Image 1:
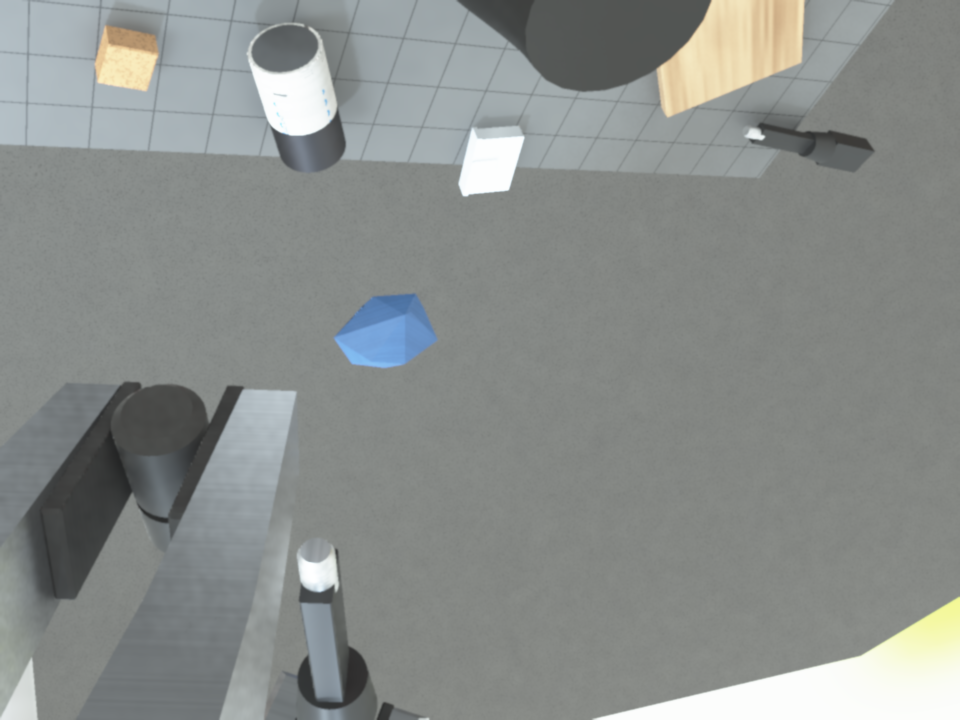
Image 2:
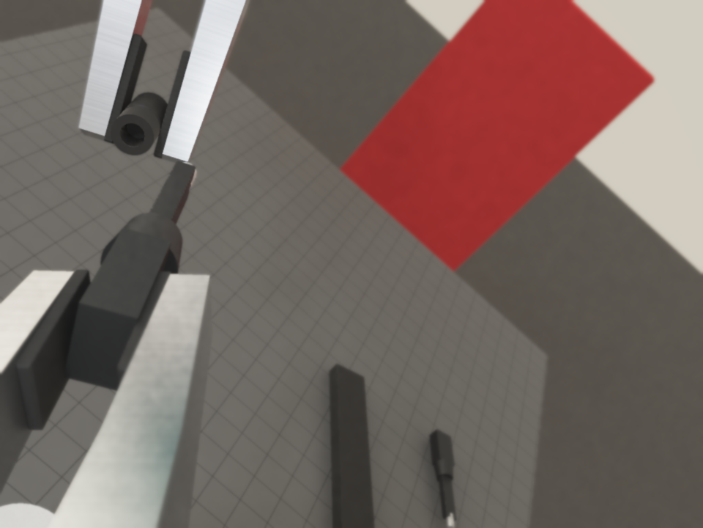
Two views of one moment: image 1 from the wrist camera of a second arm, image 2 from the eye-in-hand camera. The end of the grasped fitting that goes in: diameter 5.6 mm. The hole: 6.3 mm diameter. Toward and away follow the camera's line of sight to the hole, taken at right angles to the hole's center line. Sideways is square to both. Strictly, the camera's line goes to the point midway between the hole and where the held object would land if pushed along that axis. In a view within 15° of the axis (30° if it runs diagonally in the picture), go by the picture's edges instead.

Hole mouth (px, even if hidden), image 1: (189, 520)
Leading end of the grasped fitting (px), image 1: (315, 550)
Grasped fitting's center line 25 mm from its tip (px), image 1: (326, 631)
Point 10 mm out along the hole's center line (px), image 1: (200, 558)
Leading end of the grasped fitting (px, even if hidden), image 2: (186, 170)
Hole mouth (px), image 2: (132, 135)
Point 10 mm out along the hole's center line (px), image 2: (123, 147)
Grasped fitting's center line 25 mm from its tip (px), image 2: (168, 208)
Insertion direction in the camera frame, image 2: [-0.02, -0.46, 0.89]
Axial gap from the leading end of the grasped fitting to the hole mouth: 9 mm
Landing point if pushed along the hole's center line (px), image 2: (192, 159)
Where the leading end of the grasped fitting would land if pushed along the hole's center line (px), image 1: (310, 516)
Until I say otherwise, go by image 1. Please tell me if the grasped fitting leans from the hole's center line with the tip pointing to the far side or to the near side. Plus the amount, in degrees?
0°
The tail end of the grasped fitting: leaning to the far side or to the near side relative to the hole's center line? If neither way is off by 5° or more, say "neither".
neither
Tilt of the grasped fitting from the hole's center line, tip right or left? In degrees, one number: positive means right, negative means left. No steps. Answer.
0
